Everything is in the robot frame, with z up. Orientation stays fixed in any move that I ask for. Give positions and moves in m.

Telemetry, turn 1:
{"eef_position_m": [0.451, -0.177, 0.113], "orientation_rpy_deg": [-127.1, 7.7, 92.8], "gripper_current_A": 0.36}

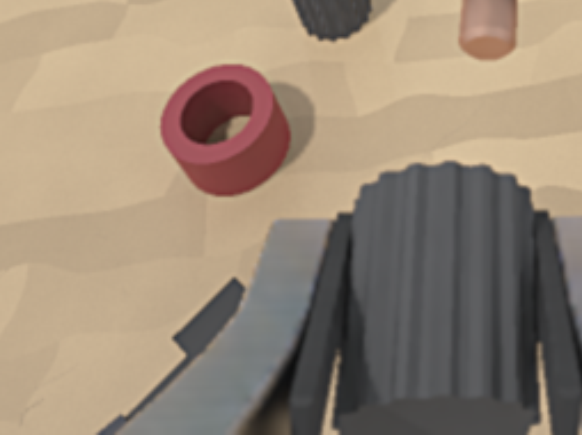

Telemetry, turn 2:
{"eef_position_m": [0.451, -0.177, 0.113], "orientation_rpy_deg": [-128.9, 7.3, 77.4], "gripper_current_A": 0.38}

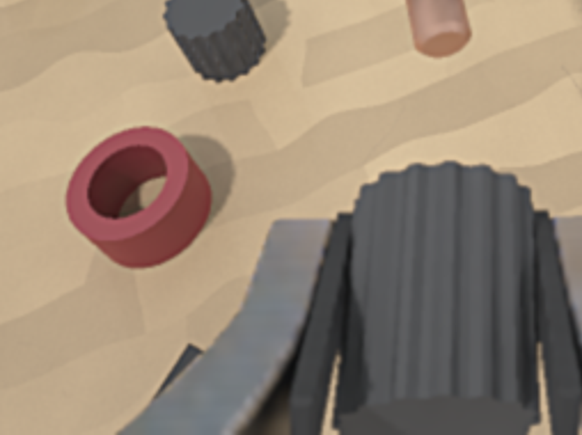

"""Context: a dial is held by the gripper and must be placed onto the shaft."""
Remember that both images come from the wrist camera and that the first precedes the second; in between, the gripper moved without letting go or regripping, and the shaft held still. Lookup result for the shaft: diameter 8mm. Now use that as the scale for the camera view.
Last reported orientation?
[-128.9, 7.3, 77.4]
